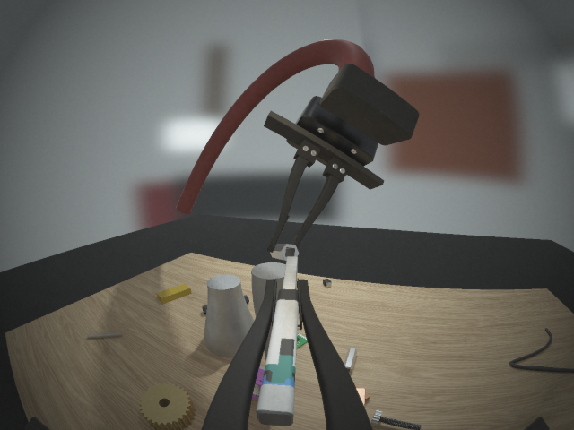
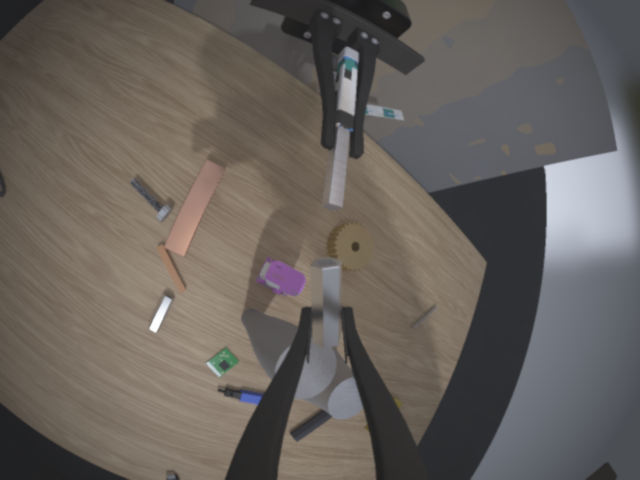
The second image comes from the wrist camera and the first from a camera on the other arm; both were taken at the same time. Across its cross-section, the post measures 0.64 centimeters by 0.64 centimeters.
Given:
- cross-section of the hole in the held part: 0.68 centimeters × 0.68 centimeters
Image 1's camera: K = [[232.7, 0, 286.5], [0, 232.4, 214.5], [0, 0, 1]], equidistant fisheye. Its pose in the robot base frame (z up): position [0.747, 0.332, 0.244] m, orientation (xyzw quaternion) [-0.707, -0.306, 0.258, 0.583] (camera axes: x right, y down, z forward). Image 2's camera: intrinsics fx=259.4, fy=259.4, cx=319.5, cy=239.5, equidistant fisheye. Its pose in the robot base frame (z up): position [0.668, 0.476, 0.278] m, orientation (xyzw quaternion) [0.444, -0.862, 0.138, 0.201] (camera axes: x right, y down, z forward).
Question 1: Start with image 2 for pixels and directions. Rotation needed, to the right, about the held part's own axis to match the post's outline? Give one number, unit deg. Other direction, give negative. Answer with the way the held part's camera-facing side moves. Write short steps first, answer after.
Across its leading end, its midline runs from (310, 264) to (341, 260)
Matched to the post, that would run from (311, 265) to (339, 259)
So it's rolled about 10° to the left
So: 10
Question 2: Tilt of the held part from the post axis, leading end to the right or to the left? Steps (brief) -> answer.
Leading end at (326, 262)
30 mm back along its center line: (326, 324)
If it were straight, that would be at (317, 337)
The difference has a component of 8.8 px to the right
At about 2.39 px/mm, that's 8.8 / 2.39 = 3.7 mm
Its rear end leans asin(3.7 / 30) = 7° that way, so its leading end points to the left
So: left
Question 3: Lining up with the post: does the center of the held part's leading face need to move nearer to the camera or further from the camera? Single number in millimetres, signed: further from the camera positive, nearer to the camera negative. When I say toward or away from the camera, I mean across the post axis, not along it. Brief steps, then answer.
Image 2: leading end at (326, 262), post at (332, 207)
Image 1: leading end at (290, 252), post at (292, 261)
Let g be the gap along the axis, d the offset away from image 2's camera, and s the offset to the right in image 2
s ≈ 0.3 mm
In image 2 it looks 22.0 mm out along the axis: 0.94 g + 0.34 d = 22.0
In image 1 it looks 6.0 mm out along the axis: 0.44 g - 0.82 d + 0.36 s = 6.0
Solving: g = 21.8 mm, d = 4.5 mm
So: -4.5
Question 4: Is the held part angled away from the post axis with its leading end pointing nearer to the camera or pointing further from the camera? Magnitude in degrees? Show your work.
If it were straight, the held part would be seen about 83° from end-on
It's seen about 111° from end-on
Its rear end leans 111 - 83 = 28° further from the camera, so its leading end points nearer to the camera
So: 28 degrees nearer
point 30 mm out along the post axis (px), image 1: (294, 243)
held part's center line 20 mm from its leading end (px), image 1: (282, 251)
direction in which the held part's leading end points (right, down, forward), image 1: [0.28, -0.12, -0.95]
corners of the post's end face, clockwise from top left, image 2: (321, 206), (329, 203), (343, 207), (334, 210)
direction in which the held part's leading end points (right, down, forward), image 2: [-0.02, -0.96, -0.28]
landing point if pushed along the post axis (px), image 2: (332, 210)
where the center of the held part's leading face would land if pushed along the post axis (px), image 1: (288, 266)
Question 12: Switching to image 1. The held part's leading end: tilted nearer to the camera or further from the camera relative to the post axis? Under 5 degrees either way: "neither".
nearer
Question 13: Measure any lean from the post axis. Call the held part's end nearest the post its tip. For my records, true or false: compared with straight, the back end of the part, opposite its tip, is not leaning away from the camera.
False
